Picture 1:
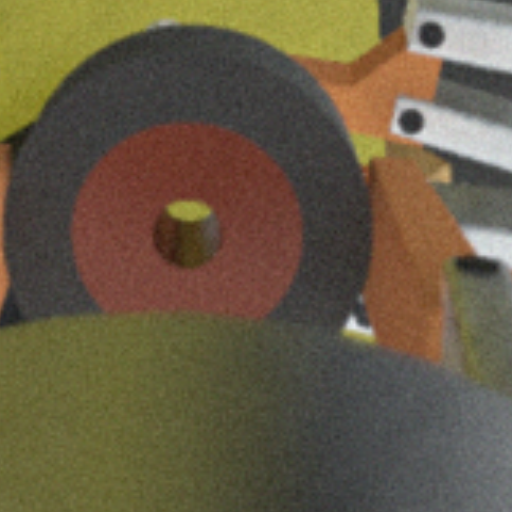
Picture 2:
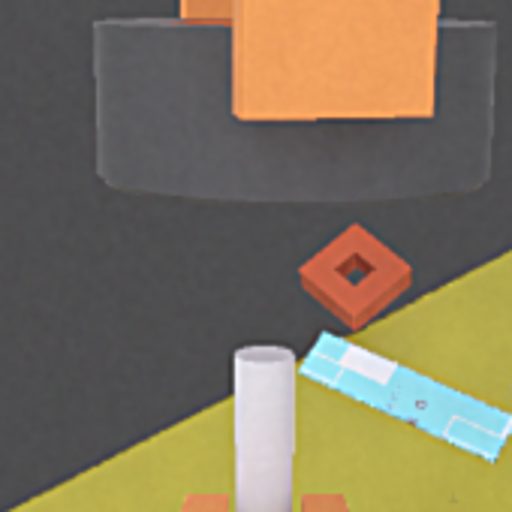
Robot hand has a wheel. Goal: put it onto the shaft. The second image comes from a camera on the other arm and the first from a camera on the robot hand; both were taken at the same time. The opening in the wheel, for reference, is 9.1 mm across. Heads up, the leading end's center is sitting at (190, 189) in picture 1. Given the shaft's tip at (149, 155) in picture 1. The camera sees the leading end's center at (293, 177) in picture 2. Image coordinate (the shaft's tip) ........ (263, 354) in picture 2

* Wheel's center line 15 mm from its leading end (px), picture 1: (187, 225)
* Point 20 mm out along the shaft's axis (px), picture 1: (143, 196)
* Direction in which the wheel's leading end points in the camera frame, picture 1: [0.01, -0.16, 0.99]
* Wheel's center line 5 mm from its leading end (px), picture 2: (293, 136)
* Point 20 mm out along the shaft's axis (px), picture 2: (263, 205)
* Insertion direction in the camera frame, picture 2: [0.00, 0.96, 0.27]
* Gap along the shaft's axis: 24.5 mm
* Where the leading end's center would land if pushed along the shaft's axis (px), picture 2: (293, 367)
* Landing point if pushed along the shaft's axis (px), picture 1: (192, 139)
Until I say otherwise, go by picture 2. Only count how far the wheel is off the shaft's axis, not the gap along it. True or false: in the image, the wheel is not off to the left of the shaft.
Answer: True
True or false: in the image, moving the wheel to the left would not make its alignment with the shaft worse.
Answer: True
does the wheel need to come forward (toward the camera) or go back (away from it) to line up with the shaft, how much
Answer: back, 6.1 mm
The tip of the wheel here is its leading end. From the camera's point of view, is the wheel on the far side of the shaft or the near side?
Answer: The near side
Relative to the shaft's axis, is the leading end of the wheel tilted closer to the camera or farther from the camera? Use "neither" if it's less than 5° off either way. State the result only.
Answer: neither
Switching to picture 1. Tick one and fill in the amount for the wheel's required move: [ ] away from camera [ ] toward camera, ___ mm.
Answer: Away from camera, 3.1 mm
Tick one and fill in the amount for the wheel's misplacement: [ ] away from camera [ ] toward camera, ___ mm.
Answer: Toward camera, 3.1 mm
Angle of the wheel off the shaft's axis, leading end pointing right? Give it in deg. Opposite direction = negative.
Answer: 0
